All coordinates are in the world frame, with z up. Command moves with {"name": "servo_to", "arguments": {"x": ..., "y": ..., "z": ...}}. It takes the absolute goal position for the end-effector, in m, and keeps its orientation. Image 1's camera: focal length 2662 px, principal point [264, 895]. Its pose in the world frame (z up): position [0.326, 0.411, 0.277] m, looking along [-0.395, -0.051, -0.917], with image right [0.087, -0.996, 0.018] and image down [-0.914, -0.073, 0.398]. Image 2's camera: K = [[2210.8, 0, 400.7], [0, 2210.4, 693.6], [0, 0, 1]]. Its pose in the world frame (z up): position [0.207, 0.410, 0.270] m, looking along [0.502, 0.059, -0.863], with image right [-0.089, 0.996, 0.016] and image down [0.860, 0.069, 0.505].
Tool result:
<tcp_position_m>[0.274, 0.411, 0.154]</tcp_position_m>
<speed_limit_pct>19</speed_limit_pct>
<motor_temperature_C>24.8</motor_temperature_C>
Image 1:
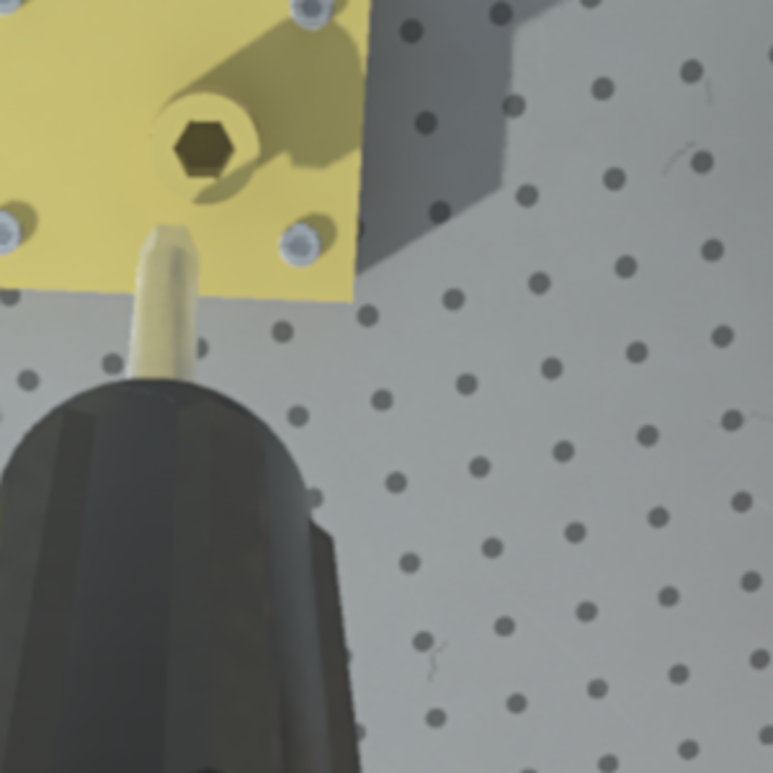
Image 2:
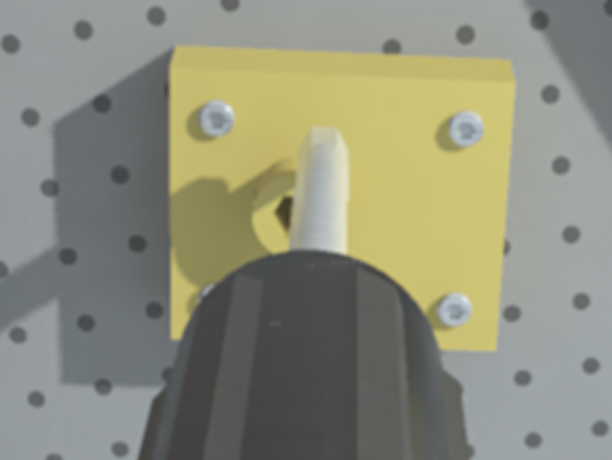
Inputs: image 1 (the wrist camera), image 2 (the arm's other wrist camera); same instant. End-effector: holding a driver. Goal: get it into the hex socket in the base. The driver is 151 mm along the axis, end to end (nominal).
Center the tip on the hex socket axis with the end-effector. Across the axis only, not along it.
{"name": "servo_to", "arguments": {"x": 0.283, "y": 0.408, "z": 0.154}}
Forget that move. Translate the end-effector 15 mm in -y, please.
{"name": "servo_to", "arguments": {"x": 0.274, "y": 0.396, "z": 0.154}}
